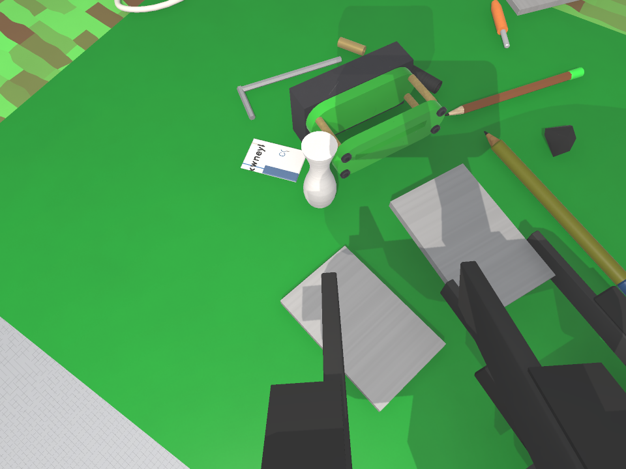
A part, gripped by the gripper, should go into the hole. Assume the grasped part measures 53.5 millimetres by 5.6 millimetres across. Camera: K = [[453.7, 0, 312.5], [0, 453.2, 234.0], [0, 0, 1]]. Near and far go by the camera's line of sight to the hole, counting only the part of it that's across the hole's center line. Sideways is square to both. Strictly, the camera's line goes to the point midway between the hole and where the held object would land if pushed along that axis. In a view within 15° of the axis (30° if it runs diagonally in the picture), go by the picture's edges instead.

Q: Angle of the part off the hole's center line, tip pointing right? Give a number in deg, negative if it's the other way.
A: +0.7
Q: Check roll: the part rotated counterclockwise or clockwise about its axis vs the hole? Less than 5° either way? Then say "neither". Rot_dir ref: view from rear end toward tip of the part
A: neither
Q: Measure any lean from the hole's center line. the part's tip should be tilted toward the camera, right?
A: no
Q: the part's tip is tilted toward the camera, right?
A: yes
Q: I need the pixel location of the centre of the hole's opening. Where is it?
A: (391, 140)
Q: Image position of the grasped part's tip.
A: (426, 184)
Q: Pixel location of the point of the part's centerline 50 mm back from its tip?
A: (477, 250)
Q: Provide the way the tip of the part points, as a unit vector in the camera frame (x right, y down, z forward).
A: [-0.50, -0.79, 0.35]
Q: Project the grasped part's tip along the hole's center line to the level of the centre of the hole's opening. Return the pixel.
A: (391, 140)
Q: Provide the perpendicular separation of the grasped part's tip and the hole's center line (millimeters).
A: 0 mm
